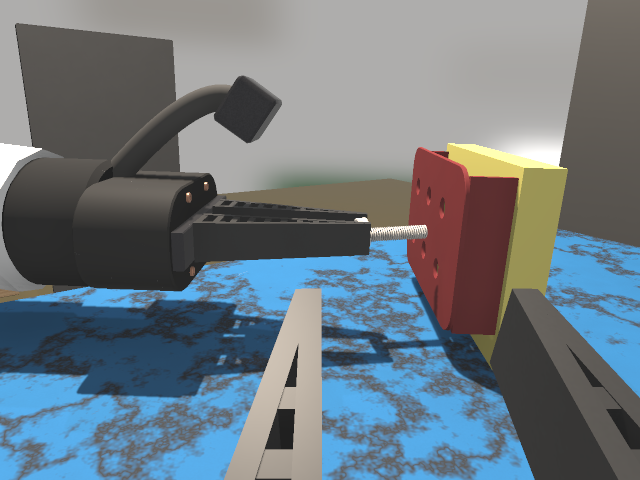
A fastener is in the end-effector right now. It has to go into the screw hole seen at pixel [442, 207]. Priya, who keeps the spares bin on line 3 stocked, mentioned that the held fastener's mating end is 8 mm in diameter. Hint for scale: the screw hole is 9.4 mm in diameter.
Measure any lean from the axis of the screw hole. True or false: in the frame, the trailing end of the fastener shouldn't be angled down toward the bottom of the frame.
True

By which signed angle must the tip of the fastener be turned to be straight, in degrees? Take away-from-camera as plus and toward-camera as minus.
-10°

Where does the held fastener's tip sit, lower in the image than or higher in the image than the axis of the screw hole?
Lower

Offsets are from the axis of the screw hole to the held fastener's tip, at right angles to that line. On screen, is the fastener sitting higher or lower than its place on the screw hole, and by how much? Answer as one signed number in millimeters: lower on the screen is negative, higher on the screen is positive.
-13.6 mm

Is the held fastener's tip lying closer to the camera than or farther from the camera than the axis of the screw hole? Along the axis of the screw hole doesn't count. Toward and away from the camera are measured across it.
Farther

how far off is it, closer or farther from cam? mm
farther, 4.7 mm
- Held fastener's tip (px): (425, 231)
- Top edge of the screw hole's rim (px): (442, 199)
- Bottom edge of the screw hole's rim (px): (441, 216)
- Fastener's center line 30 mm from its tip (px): (373, 234)
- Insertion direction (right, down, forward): [1.00, 0.03, -0.01]
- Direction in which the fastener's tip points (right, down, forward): [0.99, -0.06, 0.15]
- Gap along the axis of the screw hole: 7.8 mm
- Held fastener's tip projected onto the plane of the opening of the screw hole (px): (438, 232)
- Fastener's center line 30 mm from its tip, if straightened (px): (372, 229)
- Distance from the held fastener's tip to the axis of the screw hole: 14.3 mm
